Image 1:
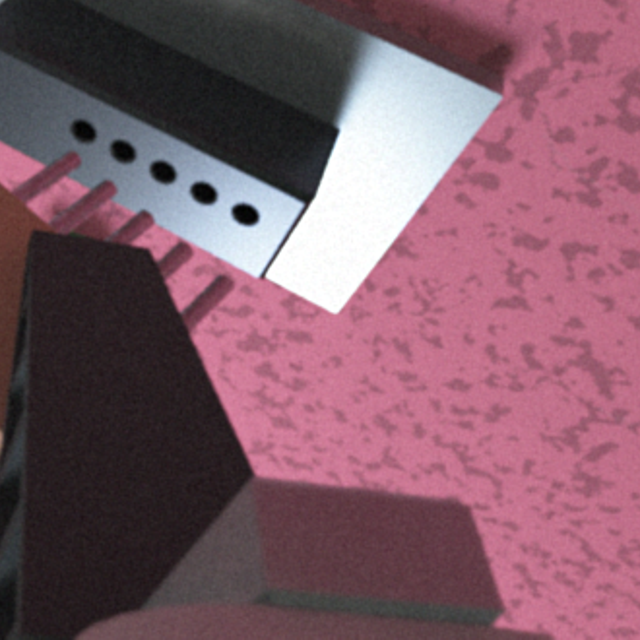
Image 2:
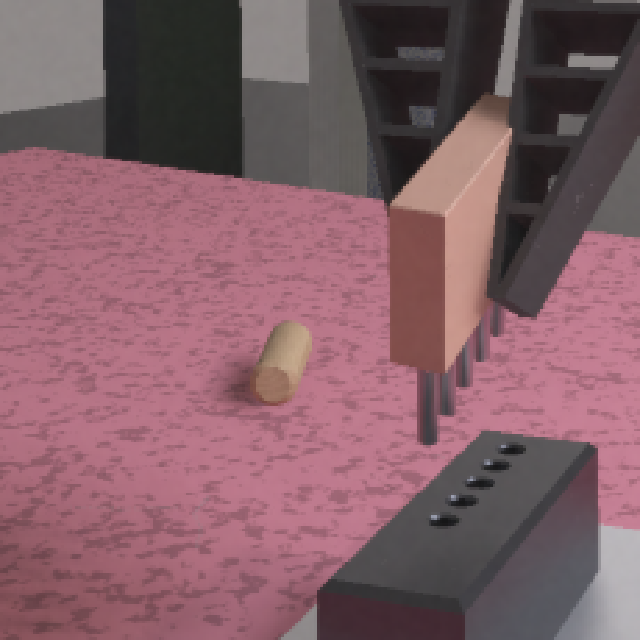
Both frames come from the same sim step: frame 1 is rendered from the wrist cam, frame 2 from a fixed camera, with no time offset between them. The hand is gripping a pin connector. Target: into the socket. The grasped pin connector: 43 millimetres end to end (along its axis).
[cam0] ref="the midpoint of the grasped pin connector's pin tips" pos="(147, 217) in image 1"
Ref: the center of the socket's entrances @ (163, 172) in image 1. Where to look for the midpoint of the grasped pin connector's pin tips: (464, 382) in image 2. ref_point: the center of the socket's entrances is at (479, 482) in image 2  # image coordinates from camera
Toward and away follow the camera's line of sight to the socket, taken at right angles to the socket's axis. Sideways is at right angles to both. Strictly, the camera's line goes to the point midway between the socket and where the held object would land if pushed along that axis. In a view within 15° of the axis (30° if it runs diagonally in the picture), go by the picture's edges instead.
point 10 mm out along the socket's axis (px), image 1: (142, 205)
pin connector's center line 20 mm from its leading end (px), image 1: (62, 288)
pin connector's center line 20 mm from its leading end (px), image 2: (465, 277)
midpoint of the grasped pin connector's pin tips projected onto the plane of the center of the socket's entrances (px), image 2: (464, 475)
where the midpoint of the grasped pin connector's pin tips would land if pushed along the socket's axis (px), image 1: (179, 164)
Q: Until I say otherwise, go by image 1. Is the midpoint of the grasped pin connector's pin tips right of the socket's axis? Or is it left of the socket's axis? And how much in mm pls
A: 2 mm right
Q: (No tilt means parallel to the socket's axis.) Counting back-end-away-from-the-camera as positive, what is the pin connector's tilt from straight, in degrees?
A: 9 degrees
